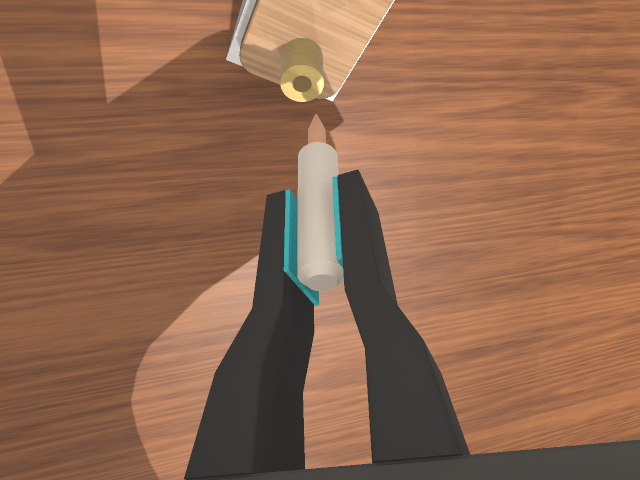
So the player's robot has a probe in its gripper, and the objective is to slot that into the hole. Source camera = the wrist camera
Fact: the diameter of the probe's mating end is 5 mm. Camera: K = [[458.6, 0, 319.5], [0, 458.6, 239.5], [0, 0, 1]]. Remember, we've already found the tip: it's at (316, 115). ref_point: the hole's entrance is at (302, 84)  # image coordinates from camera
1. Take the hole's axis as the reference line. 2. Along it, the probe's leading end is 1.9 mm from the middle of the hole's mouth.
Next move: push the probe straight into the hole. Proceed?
No. Swing the probe's rear end 4° away from the camera, pivoting on its tip. Shift the probe 3.8 mm left and 9.2 mm towards the camera. Then push it straight in.

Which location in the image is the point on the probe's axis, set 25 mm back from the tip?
(318, 174)

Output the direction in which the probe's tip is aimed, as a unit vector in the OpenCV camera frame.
[-0.03, -0.78, 0.63]

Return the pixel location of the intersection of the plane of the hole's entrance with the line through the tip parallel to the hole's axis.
(315, 110)

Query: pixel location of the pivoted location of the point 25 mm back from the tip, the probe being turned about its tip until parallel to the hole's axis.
(317, 179)
